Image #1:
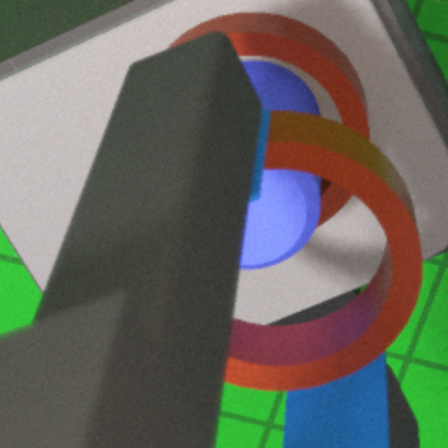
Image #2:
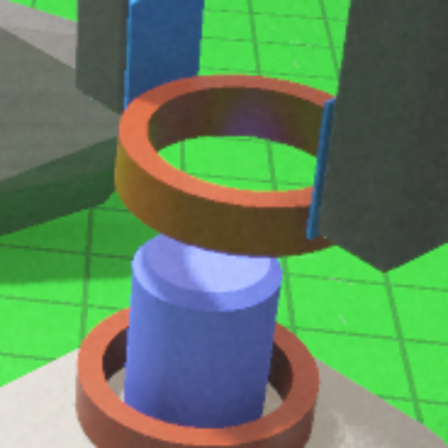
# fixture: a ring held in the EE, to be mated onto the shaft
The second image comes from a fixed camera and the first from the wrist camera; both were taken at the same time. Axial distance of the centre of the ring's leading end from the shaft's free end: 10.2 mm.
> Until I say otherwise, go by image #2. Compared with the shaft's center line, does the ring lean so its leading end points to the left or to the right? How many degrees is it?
2° left
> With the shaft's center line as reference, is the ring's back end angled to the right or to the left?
Right
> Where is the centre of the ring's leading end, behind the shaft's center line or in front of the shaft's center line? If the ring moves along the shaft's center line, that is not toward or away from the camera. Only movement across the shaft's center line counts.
Behind
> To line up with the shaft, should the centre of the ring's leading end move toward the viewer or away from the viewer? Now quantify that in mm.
4.5 mm toward
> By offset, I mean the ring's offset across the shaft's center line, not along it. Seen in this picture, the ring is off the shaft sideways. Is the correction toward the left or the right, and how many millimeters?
Toward the left, 3.8 mm
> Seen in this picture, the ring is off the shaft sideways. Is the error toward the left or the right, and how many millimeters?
Toward the right, 3.8 mm
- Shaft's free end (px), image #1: (243, 210)
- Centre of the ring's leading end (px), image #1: (277, 233)
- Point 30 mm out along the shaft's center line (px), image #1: (228, 340)
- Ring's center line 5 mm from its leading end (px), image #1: (277, 254)
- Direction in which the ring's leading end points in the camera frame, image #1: [0.01, -0.32, 0.95]
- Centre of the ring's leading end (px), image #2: (242, 186)
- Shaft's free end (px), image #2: (208, 257)
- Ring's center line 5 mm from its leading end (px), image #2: (247, 157)
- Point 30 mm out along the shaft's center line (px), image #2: (226, 80)
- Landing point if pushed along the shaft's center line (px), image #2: (235, 243)
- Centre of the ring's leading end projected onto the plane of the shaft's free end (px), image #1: (279, 194)
